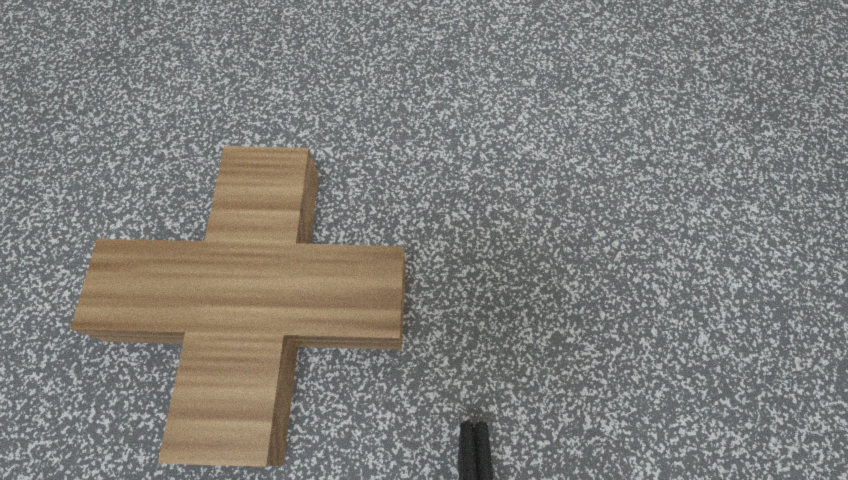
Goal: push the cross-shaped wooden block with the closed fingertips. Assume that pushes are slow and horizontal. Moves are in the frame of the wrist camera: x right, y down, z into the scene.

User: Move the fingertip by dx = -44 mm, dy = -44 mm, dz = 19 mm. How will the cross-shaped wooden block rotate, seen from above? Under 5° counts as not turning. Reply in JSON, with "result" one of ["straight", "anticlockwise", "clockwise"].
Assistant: {"result": "anticlockwise"}

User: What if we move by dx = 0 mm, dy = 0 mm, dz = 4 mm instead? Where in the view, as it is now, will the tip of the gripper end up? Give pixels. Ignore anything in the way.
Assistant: (470, 432)
